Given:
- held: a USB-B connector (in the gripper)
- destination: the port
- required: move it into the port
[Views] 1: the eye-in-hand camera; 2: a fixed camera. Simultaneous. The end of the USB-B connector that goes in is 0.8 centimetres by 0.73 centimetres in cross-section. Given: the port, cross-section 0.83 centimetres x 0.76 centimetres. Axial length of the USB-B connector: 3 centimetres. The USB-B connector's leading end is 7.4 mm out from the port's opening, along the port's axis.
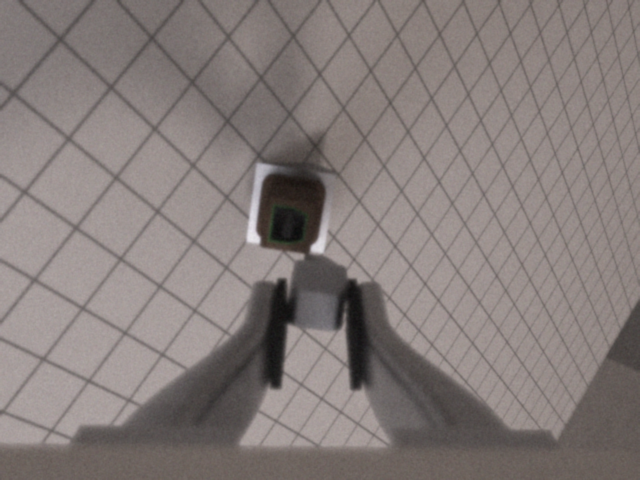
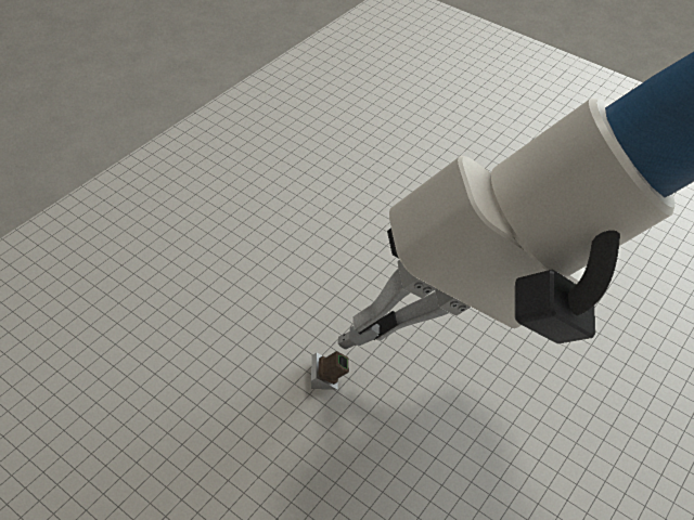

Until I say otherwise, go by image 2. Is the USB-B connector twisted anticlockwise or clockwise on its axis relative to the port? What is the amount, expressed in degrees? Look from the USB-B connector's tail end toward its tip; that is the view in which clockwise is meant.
Anticlockwise, 1°
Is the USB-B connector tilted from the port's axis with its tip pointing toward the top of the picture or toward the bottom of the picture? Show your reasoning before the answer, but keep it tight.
Tip at (341, 342)
30 mm back along its center line: (375, 327)
If it were straight, that would be at (373, 322)
The difference has a component of 5.0 px toward the bottom of the picture
At about 1.56 px/mm, that's 5.0 / 1.56 = 3.2 mm
Its tail end leans asin(3.2 / 30) = 6° that way, so its tip points toward the top of the picture
So: Up
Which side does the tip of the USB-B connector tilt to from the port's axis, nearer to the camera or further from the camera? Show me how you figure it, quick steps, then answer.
Tip at (341, 342)
30 mm back along its center line: (375, 327)
If it were straight, that would be at (373, 322)
The difference has a component of 1.4 px nearer to the camera
At about 0.84 px/mm, that's 1.4 / 0.84 = 1.7 mm
Its tail end leans asin(1.7 / 30) = 3° that way, so its tip points further from the camera
So: Further
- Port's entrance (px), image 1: (288, 225)
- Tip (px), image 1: (318, 272)
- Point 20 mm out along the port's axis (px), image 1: (284, 252)
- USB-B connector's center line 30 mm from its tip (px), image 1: (316, 310)
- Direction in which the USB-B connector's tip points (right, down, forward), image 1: [0.01, -0.18, 0.98]
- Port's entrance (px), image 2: (342, 361)
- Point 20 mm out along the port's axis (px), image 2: (364, 348)
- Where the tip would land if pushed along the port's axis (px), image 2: (334, 347)
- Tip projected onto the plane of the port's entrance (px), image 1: (318, 261)
